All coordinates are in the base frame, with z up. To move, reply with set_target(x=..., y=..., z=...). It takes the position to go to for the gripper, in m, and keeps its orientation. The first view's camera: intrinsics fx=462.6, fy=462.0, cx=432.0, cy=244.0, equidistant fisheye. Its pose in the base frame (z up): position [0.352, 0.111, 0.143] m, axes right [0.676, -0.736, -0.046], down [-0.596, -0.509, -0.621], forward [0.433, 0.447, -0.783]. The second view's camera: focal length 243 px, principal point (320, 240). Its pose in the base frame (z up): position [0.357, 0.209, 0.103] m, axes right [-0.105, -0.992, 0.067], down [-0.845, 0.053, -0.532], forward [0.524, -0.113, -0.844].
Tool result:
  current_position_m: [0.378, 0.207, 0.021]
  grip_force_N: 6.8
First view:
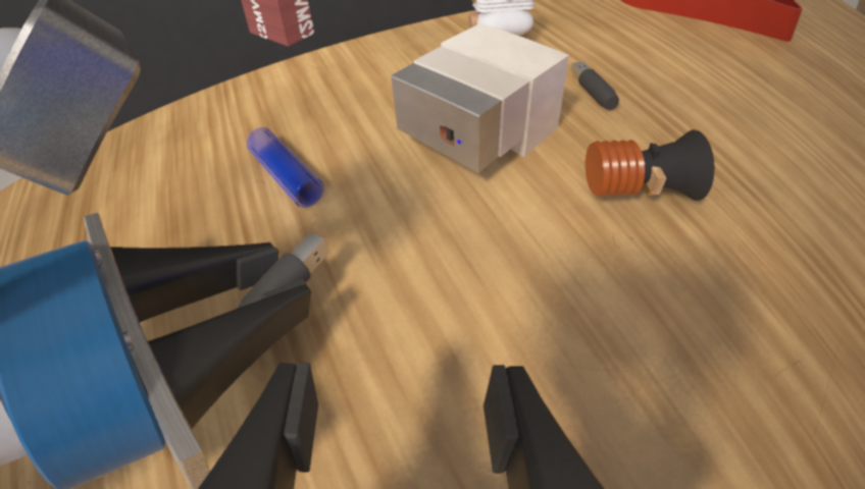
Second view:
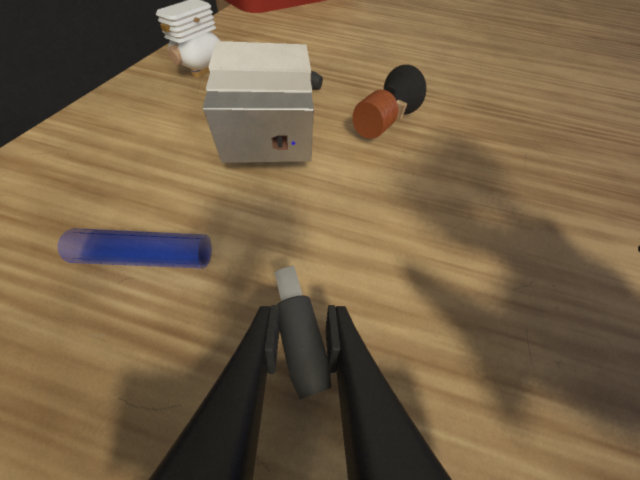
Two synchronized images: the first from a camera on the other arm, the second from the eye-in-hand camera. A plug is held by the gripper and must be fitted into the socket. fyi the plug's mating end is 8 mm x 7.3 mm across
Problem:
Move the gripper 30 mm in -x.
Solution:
set_target(x=0.348, y=0.207, z=0.021)
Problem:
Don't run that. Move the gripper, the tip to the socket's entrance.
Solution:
set_target(x=0.447, y=0.207, z=0.026)
